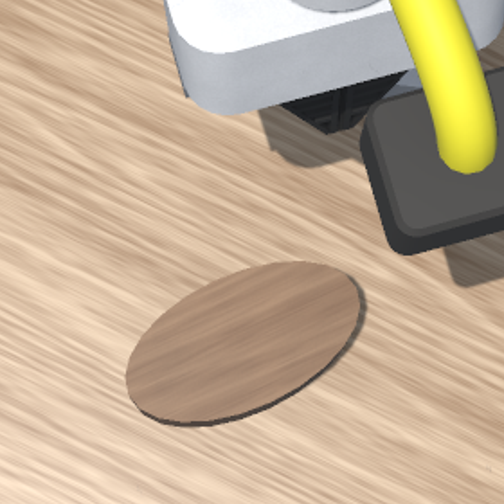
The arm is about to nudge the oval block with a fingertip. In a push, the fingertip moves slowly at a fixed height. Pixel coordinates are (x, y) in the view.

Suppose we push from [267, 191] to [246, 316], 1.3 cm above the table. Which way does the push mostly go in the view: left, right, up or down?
down

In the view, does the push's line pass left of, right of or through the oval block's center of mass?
Through it

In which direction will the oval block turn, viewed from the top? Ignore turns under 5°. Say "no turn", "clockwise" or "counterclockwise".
no turn
